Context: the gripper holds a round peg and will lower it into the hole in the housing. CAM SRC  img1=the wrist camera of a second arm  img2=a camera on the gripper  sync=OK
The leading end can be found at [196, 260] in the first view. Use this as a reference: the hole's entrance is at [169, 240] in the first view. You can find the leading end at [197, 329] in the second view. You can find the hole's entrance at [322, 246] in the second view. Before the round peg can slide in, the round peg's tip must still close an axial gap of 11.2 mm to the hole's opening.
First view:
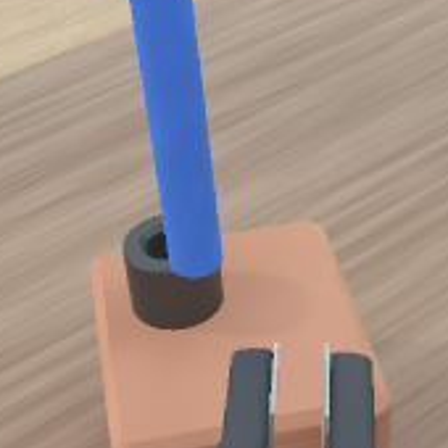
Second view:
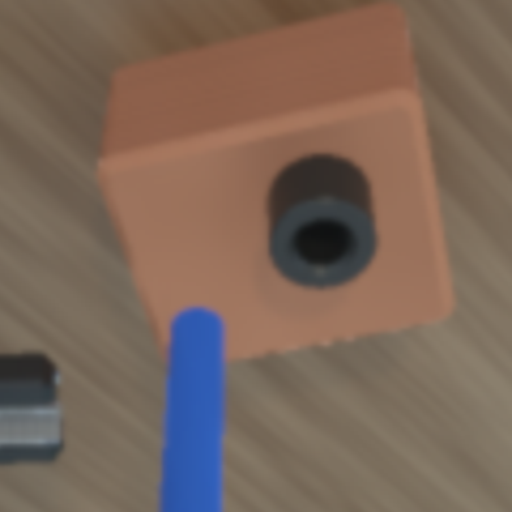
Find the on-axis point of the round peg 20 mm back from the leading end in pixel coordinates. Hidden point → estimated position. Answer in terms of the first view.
[182, 154]
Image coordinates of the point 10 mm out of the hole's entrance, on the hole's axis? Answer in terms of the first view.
[163, 194]
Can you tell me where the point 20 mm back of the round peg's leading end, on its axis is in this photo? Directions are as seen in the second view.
[194, 412]
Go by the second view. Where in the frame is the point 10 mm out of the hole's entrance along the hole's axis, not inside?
[325, 284]
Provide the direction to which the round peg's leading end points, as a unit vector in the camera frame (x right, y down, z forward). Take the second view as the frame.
[0.06, -0.68, 0.73]
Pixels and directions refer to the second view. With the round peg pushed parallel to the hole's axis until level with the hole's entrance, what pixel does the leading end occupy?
[199, 286]
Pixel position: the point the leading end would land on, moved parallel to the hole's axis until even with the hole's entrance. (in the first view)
[203, 314]
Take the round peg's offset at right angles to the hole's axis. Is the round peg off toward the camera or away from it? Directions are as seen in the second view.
away
